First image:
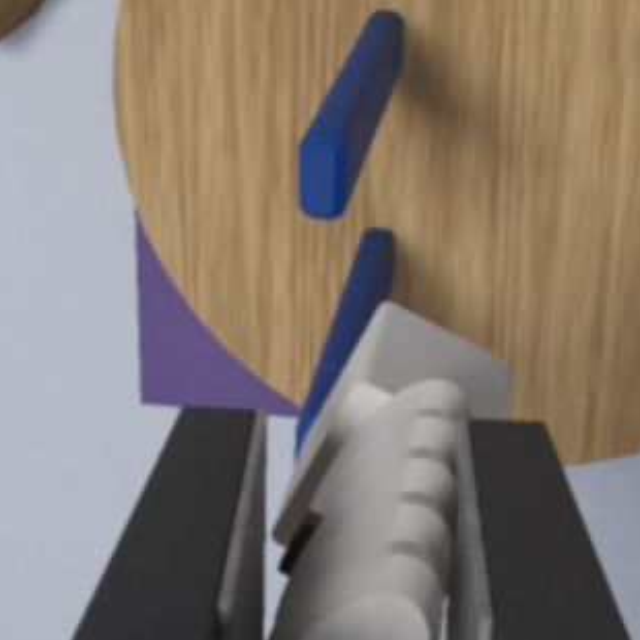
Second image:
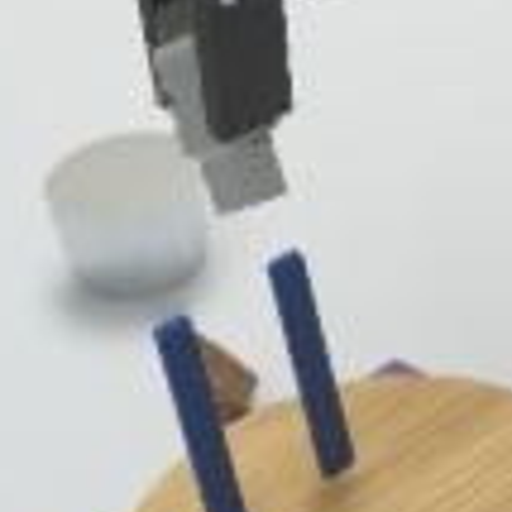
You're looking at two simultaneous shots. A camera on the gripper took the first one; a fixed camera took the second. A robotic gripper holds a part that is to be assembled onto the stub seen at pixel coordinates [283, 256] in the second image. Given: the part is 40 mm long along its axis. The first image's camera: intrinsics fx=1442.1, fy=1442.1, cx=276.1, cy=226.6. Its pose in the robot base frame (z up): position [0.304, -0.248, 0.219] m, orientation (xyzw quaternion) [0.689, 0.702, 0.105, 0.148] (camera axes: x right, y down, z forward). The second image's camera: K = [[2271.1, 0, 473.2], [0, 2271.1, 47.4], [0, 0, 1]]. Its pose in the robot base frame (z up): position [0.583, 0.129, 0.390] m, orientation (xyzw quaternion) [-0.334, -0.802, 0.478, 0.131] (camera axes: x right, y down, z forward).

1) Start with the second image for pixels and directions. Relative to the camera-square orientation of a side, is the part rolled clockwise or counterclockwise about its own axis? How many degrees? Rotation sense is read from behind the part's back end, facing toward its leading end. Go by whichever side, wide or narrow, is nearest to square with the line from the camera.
Hard to tell from this view: somewhere between 13° clockwise and 17° counterclockwise. A closer look or another angle would help.

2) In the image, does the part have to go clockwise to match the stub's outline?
No.

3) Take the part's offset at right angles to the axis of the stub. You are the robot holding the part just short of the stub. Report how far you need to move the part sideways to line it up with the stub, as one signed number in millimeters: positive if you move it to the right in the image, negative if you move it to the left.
+4.1 mm

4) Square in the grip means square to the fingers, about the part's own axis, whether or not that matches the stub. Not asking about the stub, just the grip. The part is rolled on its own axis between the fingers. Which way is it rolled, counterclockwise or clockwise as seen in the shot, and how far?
Clockwise, 24°

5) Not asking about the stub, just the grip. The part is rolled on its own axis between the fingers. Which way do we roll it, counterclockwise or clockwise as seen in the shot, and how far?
Counterclockwise, 24°

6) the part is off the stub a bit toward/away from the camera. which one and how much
toward, 15.5 mm
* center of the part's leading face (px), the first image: (405, 405)
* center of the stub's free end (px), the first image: (321, 180)
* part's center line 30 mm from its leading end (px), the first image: (353, 618)
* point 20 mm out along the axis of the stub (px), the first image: (288, 250)
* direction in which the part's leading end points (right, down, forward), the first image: [0.20, -0.37, 0.91]
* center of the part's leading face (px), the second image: (248, 194)
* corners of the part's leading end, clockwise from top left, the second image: (208, 195), (278, 171), (289, 194), (217, 218)
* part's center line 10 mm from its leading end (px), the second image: (237, 156)
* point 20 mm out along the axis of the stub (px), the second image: (264, 184)
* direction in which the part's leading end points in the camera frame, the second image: [0.22, 0.88, 0.43]
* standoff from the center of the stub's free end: 26.6 mm
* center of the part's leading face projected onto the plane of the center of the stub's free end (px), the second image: (274, 293)
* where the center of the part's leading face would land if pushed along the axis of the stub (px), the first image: (429, 288)

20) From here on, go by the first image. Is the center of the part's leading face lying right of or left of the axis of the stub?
right
